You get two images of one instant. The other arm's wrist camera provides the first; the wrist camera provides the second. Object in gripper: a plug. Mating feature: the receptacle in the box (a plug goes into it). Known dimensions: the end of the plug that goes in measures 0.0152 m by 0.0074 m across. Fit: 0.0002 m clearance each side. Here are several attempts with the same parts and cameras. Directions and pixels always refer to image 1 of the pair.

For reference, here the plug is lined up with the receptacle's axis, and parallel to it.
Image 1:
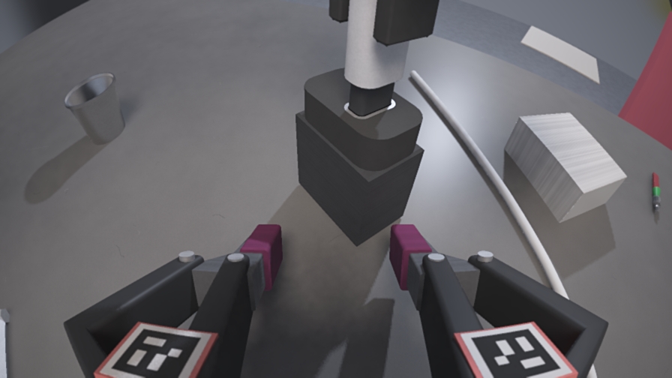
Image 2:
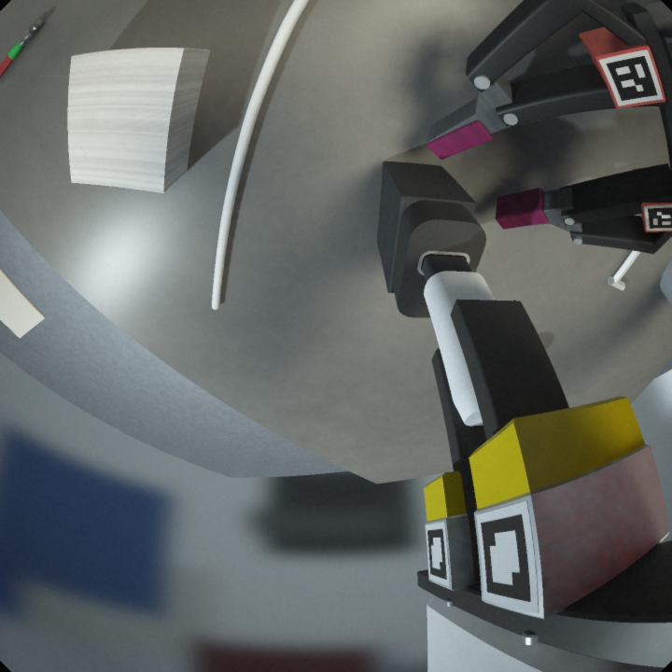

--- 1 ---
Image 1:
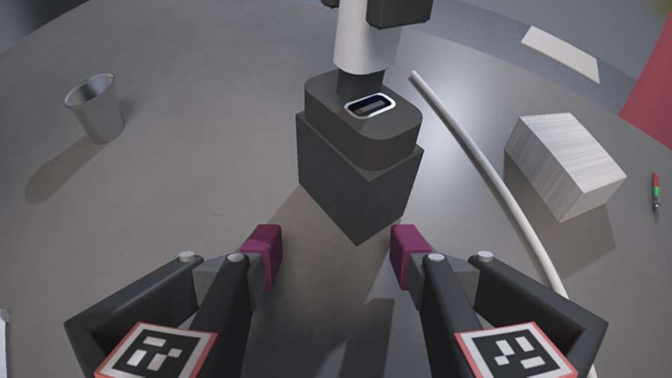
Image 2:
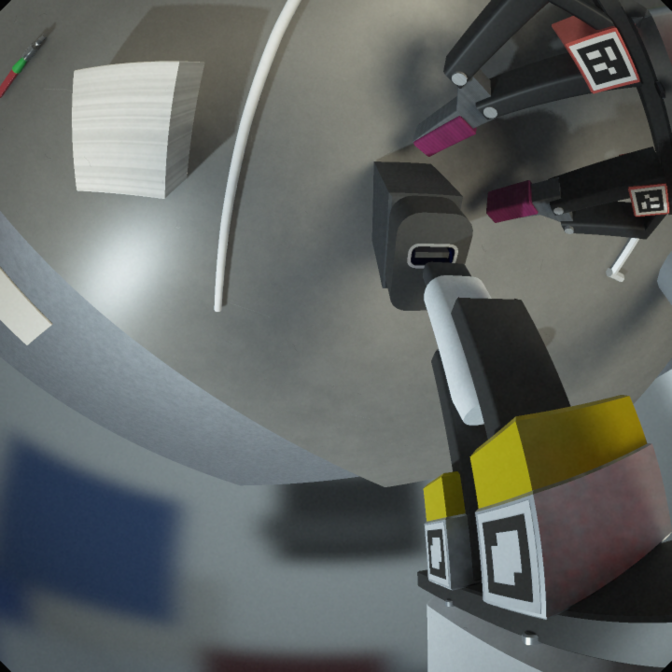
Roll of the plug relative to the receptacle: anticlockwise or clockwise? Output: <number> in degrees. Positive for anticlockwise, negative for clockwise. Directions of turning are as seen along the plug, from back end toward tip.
-1
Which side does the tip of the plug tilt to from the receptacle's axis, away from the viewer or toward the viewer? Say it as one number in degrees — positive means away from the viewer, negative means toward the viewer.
1
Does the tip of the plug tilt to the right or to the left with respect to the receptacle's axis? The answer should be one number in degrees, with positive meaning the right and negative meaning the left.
-3
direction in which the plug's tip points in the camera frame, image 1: [-0.10, 0.63, 0.77]
